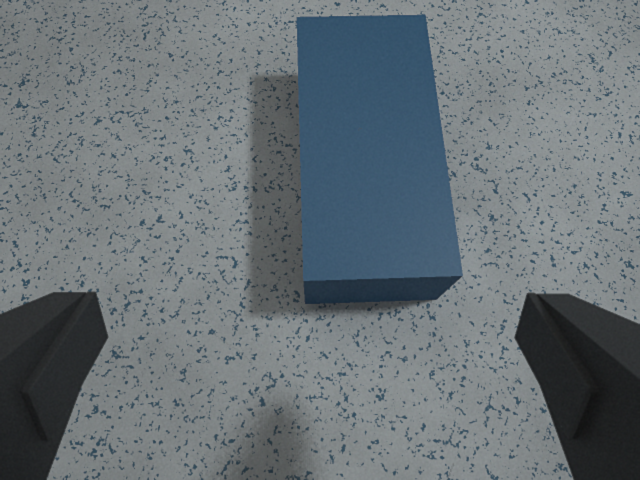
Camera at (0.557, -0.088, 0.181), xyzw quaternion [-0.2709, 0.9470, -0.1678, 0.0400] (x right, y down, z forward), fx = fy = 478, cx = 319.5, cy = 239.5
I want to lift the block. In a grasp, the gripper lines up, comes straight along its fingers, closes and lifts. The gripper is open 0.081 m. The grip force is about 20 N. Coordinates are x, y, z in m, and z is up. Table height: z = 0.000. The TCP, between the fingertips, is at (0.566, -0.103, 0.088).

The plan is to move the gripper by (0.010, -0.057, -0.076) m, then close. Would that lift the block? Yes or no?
Yes

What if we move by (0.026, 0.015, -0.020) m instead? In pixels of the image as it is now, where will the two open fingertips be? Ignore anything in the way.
(7, 326) and (355, 327)

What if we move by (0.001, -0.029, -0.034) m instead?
(219, 250) and (508, 251)

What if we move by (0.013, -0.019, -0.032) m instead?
(159, 253) and (454, 254)

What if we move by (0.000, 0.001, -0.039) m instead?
(158, 346) and (459, 346)
